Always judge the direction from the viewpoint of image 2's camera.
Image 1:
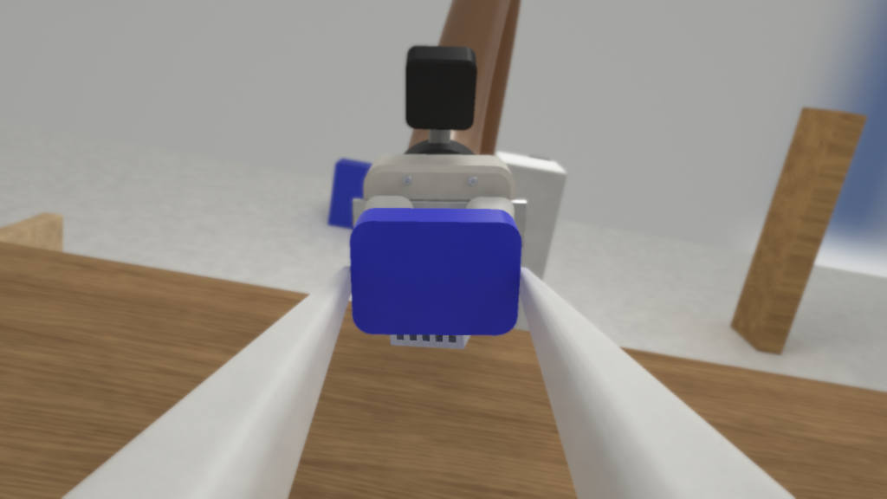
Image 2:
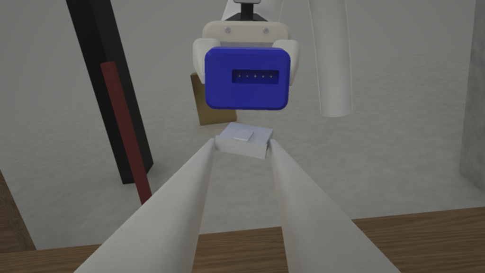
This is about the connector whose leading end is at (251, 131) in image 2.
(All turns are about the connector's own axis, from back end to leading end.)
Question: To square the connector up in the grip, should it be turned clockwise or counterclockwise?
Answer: counterclockwise
